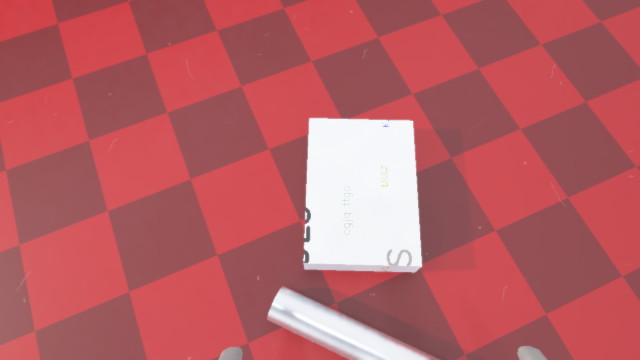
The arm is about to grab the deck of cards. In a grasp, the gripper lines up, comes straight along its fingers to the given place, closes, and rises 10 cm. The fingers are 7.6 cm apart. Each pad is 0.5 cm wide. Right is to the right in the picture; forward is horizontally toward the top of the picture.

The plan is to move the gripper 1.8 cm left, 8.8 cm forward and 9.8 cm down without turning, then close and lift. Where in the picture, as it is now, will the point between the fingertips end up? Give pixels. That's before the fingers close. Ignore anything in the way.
(316, 185)

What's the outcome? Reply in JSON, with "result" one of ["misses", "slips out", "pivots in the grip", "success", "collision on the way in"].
{"result": "collision on the way in"}
